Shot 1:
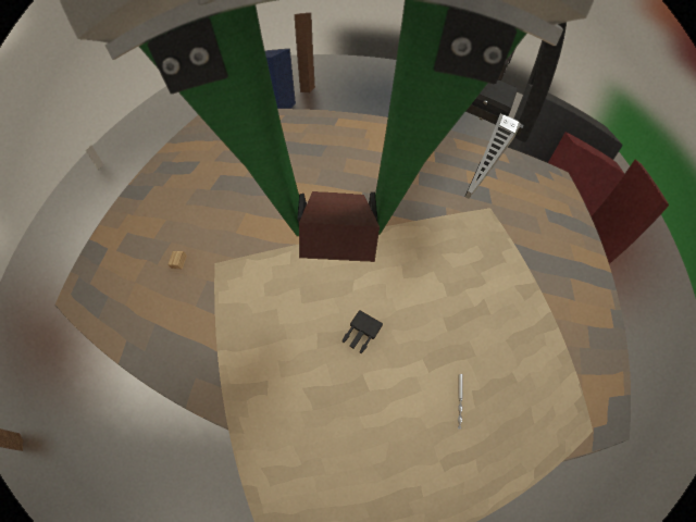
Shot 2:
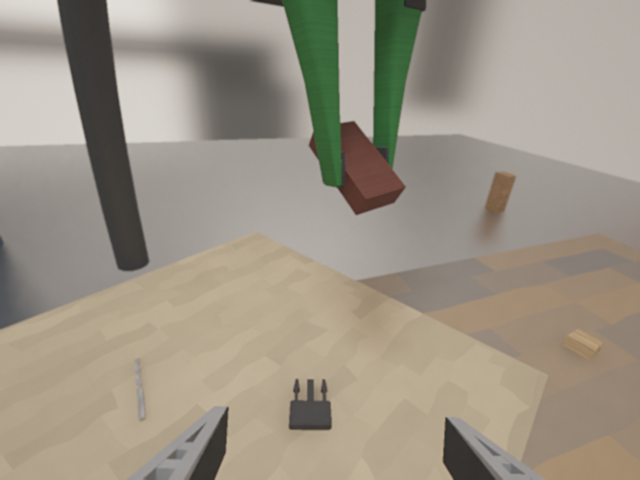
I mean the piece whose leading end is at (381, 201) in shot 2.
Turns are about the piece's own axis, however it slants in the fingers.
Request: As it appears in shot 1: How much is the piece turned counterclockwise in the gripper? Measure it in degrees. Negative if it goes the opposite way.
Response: -5
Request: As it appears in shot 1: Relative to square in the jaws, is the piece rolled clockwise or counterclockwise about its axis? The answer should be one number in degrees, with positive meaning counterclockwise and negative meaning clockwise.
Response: -5
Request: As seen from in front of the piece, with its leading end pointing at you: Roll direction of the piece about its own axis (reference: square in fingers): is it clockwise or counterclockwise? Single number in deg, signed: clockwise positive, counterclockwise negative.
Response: -5
